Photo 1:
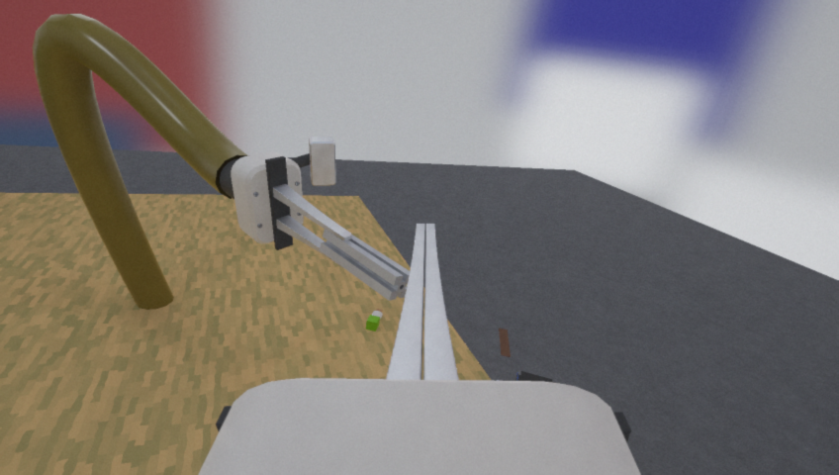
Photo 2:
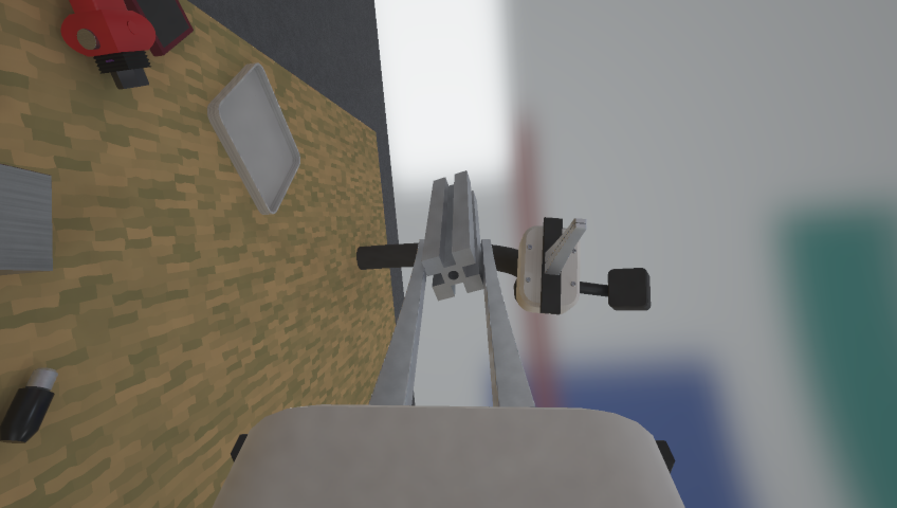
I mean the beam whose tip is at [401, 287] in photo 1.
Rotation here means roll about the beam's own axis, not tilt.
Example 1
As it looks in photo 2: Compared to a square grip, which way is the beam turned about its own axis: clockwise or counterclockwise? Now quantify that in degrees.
counterclockwise, 18°
